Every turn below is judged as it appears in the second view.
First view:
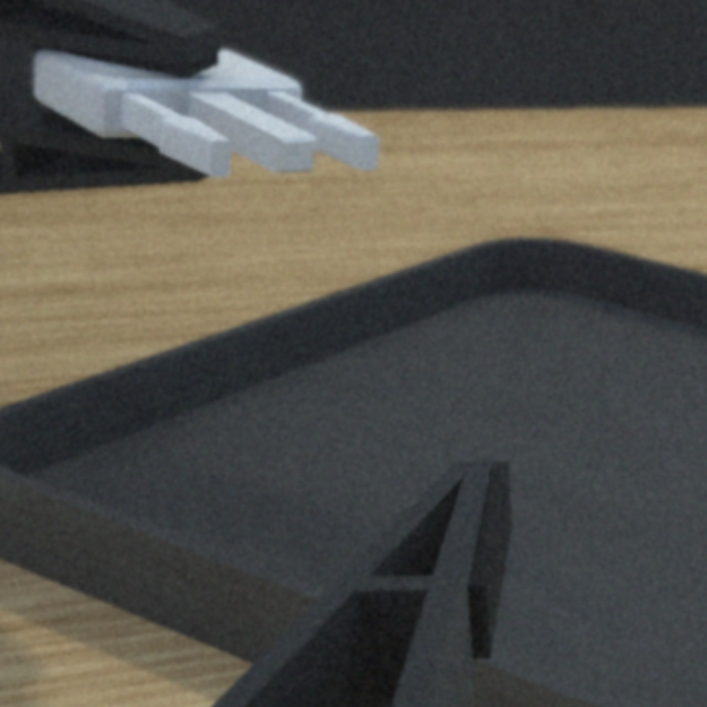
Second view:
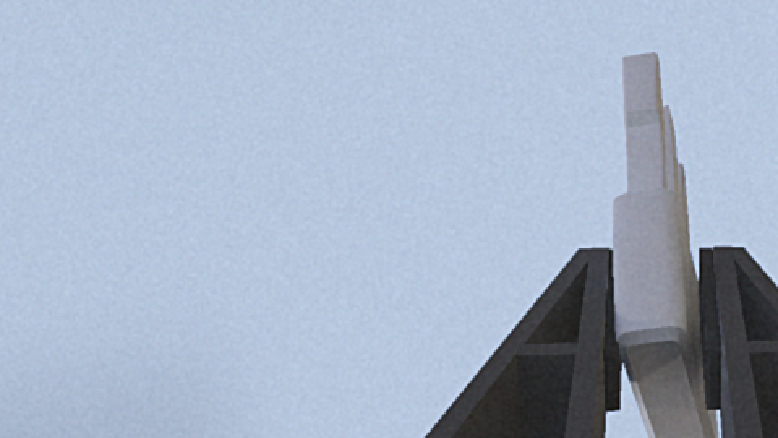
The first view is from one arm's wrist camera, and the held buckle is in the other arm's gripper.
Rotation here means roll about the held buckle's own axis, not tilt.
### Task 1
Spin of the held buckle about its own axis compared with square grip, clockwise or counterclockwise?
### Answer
Counterclockwise
